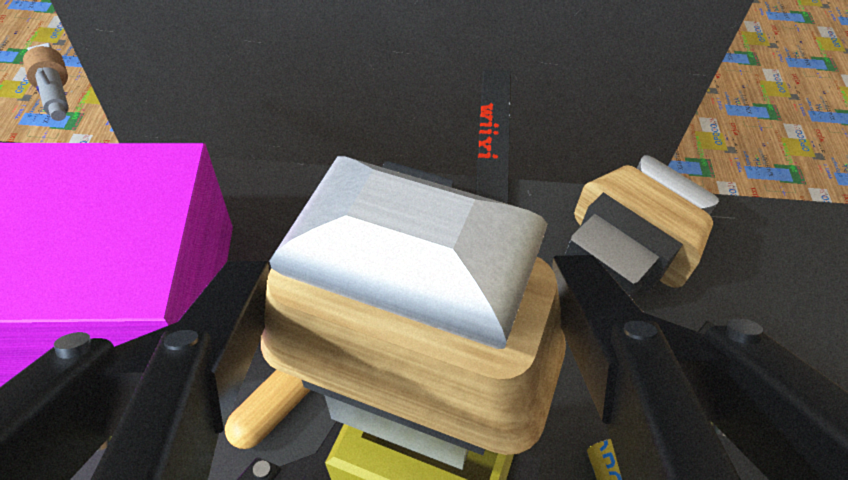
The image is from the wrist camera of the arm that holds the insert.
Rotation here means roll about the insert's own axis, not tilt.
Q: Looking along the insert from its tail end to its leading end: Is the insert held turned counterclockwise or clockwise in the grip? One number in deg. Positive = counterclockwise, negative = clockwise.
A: -23
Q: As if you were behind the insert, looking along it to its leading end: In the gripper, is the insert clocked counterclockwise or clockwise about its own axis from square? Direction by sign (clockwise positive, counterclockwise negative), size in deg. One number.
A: +23
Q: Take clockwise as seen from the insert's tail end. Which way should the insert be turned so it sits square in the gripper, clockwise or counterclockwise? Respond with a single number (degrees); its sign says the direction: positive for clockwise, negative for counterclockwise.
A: -23
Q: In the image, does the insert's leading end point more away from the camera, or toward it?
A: away
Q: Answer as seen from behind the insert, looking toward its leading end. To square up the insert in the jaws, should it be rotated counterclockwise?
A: yes
